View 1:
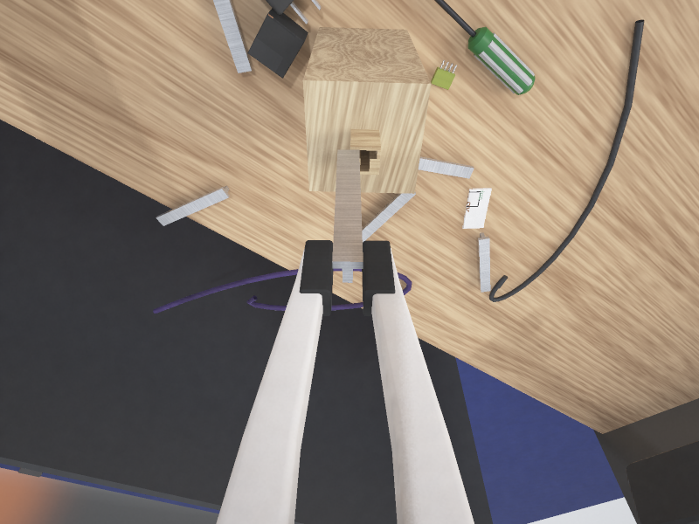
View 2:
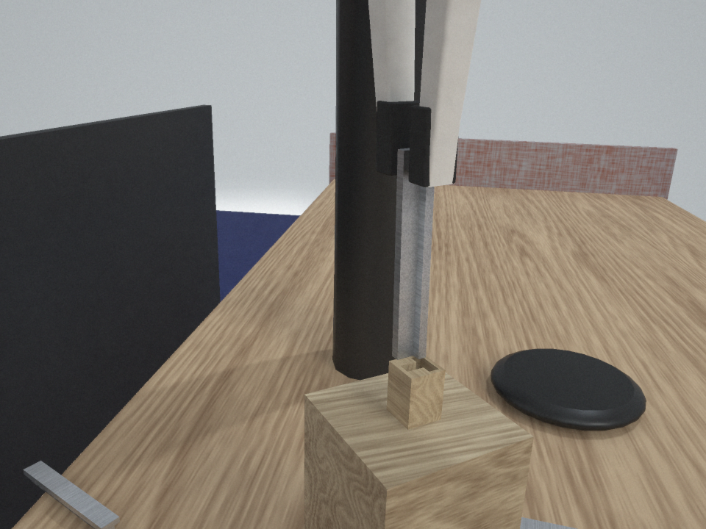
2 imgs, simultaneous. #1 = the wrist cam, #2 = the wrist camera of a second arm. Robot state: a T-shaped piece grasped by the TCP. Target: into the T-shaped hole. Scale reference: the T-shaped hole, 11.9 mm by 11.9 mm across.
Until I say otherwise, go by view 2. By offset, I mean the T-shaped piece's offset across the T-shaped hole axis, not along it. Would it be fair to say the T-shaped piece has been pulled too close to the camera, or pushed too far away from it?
pushed

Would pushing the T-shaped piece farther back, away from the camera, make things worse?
Yes

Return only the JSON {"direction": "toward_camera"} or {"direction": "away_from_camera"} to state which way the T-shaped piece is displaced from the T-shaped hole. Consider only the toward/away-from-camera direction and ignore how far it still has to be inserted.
{"direction": "away_from_camera"}

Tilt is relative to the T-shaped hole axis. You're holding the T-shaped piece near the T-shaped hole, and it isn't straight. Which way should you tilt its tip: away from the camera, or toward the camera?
toward

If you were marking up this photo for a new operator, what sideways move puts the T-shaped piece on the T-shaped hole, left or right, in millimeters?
Right, 4 mm

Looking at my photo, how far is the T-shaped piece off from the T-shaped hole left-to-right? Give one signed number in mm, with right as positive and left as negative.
-4 mm
